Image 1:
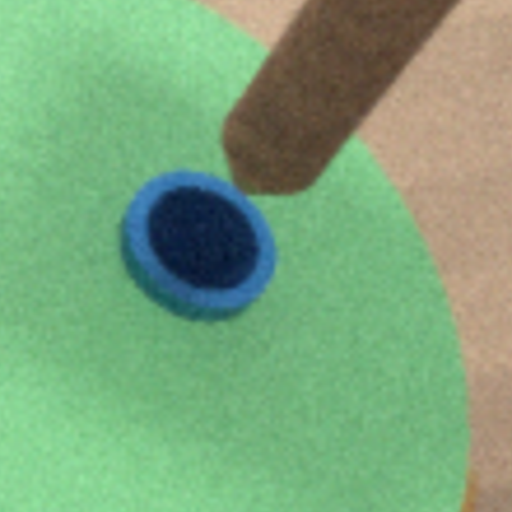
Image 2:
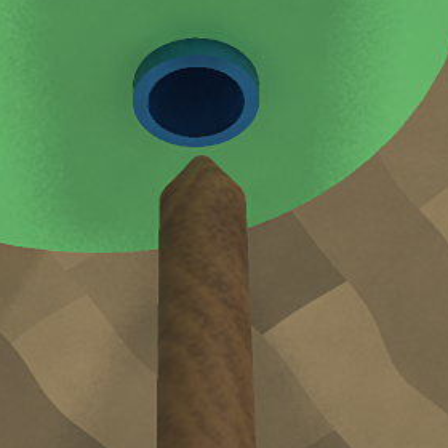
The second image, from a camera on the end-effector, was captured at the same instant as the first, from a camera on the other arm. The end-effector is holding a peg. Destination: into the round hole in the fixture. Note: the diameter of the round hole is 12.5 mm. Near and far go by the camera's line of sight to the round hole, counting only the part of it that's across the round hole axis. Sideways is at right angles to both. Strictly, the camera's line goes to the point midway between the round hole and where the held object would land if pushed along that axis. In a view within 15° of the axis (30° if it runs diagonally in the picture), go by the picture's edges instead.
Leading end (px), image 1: x=245, y=184
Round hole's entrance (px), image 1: x=203, y=238
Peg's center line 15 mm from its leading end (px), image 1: x=310, y=95
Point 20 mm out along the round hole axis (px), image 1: x=284, y=127
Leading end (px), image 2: x=201, y=162
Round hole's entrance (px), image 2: x=196, y=103
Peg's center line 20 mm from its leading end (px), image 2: x=203, y=295
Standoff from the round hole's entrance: 9.7 mm
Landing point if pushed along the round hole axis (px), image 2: x=200, y=105
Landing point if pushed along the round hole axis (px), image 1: x=207, y=235

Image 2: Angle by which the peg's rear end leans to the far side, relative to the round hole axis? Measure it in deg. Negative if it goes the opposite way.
0.0
